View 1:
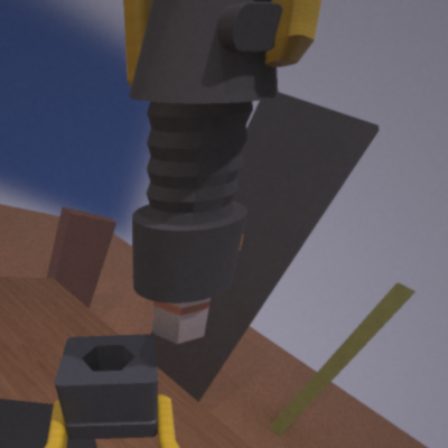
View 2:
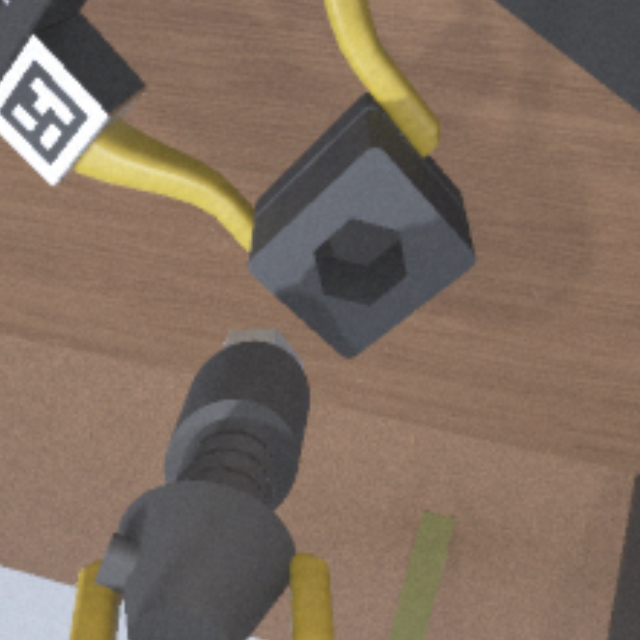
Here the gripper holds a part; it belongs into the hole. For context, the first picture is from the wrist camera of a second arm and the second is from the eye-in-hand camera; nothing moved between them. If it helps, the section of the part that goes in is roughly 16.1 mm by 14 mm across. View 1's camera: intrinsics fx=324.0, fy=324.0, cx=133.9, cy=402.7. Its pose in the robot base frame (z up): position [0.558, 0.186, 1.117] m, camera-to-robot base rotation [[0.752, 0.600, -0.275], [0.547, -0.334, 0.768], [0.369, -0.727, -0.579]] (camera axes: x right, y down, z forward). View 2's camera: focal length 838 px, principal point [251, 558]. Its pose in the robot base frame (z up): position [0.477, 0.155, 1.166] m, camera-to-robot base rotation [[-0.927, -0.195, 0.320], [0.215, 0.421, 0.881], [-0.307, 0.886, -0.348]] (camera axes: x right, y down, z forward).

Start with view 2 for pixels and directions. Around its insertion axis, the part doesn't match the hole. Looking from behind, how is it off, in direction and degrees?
Counter-clockwise by 23°
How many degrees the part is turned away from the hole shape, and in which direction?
23° counterclockwise
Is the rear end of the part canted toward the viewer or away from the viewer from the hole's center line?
toward
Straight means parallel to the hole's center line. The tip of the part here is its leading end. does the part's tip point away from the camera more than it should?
yes
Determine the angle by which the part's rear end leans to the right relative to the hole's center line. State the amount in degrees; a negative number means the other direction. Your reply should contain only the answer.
-6
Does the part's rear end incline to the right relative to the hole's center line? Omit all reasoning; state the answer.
no
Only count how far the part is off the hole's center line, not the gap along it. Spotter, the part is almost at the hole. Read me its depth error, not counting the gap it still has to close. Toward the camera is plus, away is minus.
-12.8 mm
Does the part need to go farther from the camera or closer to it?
Closer to the camera, by 12.8 mm.
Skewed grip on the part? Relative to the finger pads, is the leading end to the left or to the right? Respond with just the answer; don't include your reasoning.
right
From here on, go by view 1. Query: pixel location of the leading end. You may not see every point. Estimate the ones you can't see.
[178, 327]
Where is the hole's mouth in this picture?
[108, 357]
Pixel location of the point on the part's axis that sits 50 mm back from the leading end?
[203, 78]
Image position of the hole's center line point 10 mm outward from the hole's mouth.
[105, 328]
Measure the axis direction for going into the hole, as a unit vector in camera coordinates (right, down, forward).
[0.04, 0.75, 0.66]
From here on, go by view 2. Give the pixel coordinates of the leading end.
[259, 363]
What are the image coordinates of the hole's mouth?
[360, 264]
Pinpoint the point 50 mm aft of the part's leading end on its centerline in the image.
[202, 564]
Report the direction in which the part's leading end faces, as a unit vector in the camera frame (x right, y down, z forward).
[0.16, -0.70, 0.69]
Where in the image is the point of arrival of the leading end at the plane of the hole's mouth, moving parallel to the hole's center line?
[263, 327]
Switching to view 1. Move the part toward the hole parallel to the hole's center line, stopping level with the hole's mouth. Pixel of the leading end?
[176, 359]
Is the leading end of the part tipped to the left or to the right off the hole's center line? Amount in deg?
left, 1°
